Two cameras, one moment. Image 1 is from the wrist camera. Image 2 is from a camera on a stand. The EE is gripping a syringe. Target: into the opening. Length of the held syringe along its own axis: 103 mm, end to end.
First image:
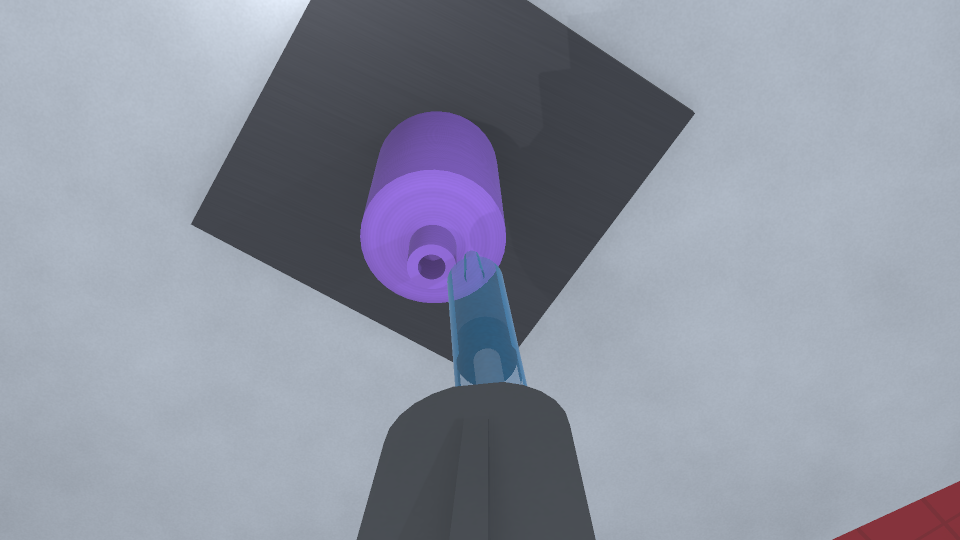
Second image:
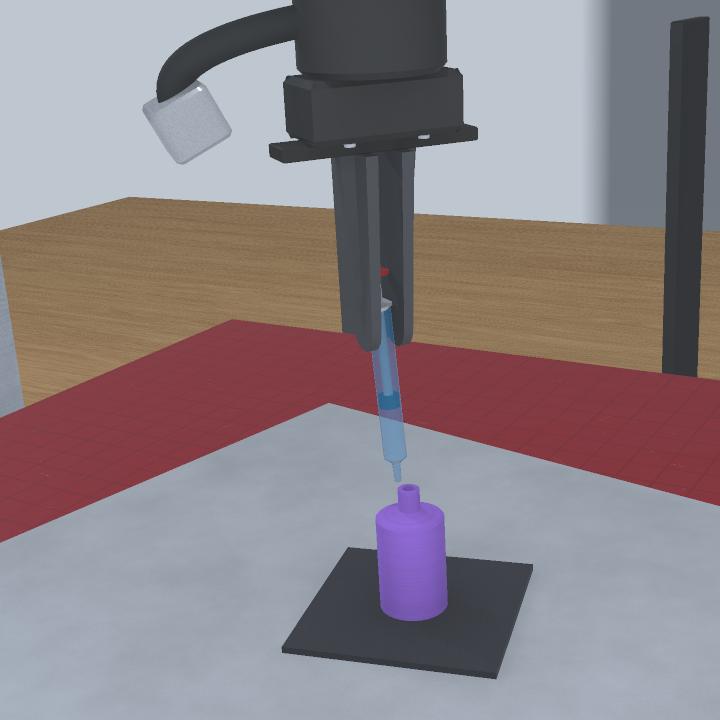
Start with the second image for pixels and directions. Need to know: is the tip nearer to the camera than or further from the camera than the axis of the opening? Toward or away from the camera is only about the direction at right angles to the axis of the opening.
Further
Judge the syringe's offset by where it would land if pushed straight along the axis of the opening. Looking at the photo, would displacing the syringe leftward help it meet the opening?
No
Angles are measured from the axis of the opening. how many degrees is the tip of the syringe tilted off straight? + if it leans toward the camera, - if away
+1.5°
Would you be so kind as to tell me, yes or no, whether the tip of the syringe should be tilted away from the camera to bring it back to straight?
Yes
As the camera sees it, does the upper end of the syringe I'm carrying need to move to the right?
Yes
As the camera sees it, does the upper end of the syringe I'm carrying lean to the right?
No
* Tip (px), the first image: (471, 257)
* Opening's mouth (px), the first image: (431, 267)
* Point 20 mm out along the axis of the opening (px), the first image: (428, 312)
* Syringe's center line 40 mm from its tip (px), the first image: (485, 349)
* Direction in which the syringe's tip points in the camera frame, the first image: [-0.07, -0.39, 0.92]
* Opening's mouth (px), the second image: (408, 488)
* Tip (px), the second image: (398, 480)
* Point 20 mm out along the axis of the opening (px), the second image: (406, 449)
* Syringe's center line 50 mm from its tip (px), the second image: (386, 381)
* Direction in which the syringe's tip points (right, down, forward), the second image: [0.11, 0.95, 0.28]
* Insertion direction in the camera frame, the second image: [0.06, 0.95, 0.31]
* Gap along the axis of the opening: 0.8 mm
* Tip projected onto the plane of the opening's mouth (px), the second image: (398, 482)
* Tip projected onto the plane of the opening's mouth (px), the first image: (471, 256)
